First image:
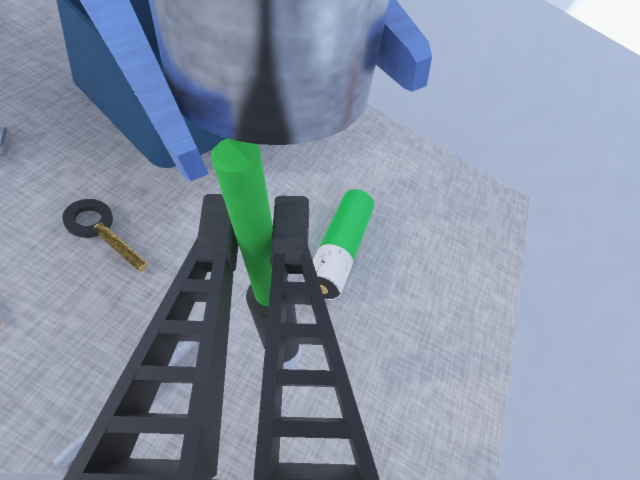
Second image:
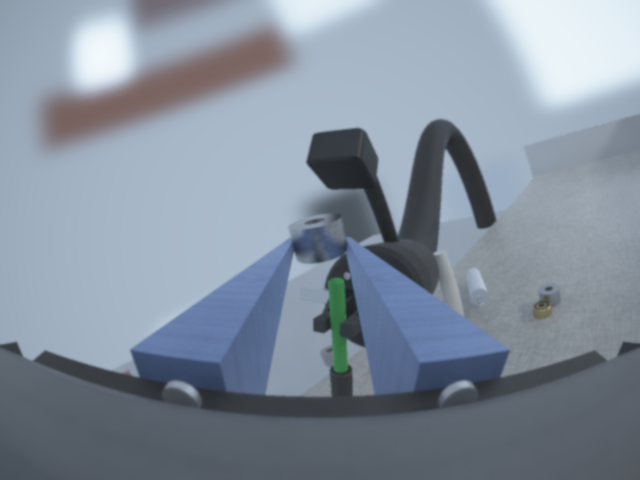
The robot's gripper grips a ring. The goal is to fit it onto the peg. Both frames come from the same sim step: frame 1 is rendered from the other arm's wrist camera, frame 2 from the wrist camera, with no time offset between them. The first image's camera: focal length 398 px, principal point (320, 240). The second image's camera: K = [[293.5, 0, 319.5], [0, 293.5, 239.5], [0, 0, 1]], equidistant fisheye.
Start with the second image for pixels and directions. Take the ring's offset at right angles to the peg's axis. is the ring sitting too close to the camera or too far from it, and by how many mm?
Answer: too far from the camera, 3.9 mm
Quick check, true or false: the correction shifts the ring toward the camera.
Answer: True
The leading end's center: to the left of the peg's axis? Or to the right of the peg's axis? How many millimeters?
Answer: 6.0 mm left
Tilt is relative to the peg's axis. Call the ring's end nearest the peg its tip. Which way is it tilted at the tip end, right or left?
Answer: right
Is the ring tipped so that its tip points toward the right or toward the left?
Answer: Its tip points toward the right.
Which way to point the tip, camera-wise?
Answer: Toward the camera.
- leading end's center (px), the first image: (271, 84)
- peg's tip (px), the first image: (235, 150)
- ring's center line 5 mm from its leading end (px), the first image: (271, 46)
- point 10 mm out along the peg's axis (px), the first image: (222, 98)
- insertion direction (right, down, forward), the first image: [-0.01, 0.53, 0.85]
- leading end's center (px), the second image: (321, 253)
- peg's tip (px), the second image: (335, 280)
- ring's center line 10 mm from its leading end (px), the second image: (317, 234)
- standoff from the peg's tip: 12.9 mm
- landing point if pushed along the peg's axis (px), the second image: (323, 278)
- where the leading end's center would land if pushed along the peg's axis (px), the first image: (279, 155)
